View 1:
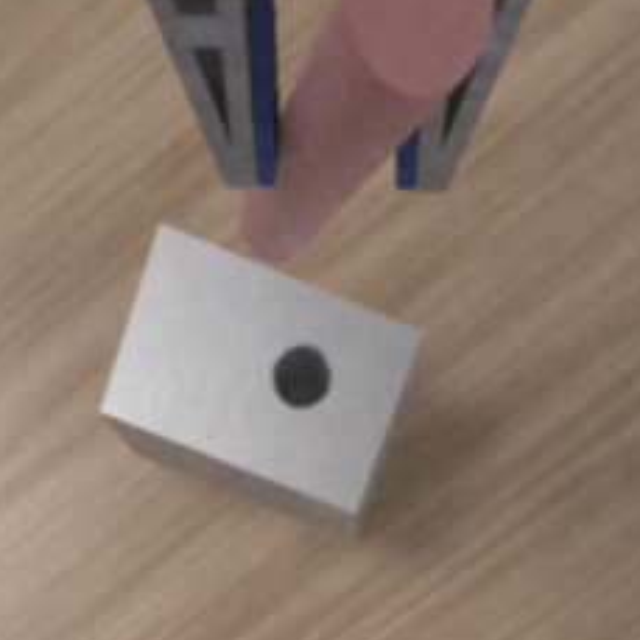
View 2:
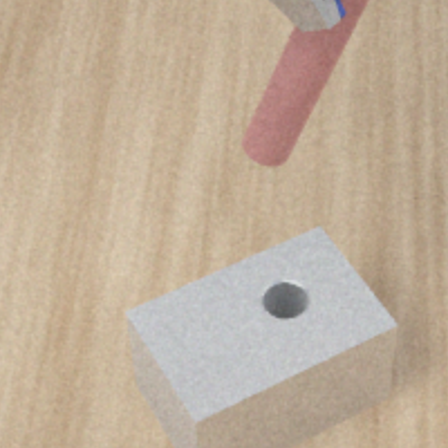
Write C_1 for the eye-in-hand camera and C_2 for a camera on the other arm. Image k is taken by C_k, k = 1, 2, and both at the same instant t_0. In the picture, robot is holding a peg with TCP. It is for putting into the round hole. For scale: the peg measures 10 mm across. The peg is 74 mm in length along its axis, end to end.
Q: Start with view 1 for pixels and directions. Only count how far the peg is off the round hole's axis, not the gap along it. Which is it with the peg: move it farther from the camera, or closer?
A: Move it closer to the camera, 4.5 mm.
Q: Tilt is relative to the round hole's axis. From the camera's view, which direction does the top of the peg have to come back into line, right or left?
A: Left
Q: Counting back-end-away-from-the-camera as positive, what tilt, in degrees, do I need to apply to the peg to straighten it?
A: 17 degrees
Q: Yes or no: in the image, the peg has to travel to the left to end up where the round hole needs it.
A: No
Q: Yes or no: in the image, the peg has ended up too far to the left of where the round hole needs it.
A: Yes
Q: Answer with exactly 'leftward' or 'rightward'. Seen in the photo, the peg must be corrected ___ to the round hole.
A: rightward
